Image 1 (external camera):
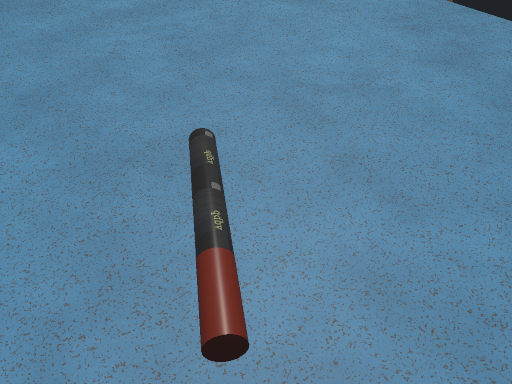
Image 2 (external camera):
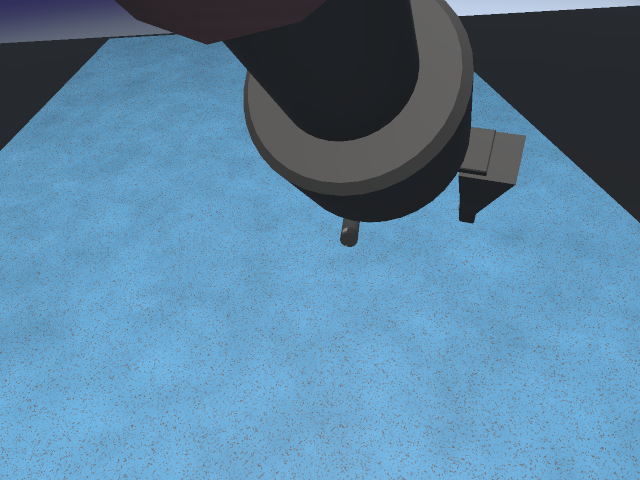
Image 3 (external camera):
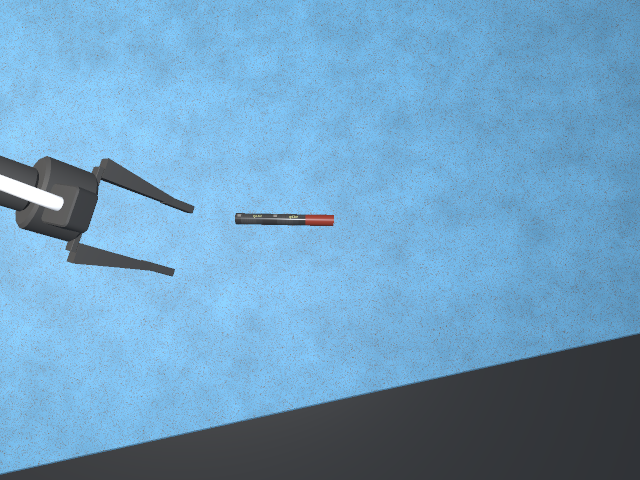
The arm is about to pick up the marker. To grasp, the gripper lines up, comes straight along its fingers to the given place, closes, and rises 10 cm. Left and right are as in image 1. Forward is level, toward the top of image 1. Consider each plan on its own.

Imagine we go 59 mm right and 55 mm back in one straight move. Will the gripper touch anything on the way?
No

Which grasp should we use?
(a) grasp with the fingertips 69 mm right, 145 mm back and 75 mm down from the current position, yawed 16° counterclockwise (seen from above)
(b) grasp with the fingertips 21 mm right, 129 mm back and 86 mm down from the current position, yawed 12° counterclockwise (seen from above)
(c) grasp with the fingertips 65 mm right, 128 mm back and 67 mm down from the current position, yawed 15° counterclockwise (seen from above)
(a)

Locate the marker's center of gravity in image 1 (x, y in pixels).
(210, 215)

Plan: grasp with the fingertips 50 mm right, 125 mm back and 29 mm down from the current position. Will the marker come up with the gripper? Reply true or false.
false

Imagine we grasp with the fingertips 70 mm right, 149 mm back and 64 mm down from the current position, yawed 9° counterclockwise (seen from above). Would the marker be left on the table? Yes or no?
Yes

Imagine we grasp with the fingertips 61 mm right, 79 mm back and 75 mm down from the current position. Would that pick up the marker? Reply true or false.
true

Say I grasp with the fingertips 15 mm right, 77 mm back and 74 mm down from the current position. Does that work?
No

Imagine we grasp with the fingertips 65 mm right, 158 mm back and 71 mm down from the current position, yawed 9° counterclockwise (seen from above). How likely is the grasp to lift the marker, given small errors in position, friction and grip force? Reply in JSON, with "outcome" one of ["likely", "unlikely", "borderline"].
{"outcome": "borderline"}

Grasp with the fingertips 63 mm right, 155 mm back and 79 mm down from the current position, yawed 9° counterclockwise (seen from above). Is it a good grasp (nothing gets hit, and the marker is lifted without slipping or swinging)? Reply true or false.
true

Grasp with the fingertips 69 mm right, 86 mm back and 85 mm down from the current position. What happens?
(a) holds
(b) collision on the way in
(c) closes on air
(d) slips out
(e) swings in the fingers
b
